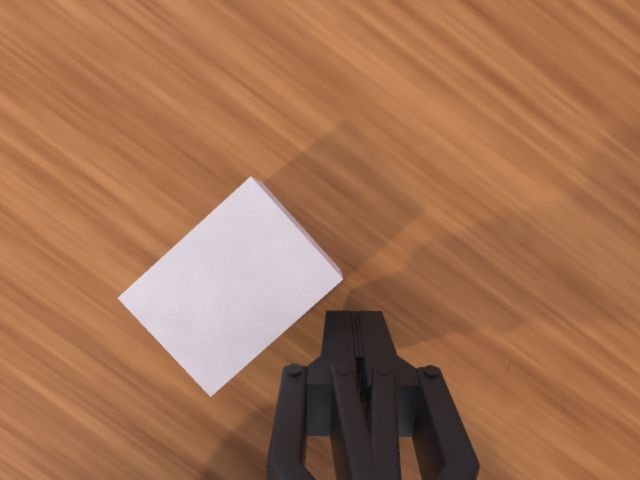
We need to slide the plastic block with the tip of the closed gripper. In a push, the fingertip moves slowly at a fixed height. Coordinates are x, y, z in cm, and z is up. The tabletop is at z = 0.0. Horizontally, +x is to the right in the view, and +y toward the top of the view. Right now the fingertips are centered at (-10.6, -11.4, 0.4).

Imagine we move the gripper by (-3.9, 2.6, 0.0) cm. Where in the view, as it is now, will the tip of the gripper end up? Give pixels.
(256, 269)

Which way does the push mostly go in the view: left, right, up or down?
left

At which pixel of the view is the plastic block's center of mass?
(238, 281)

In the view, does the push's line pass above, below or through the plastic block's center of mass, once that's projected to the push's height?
Above it

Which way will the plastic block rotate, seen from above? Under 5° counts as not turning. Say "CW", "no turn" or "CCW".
CCW

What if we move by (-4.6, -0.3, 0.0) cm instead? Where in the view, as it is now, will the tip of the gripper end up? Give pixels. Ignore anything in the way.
(239, 342)
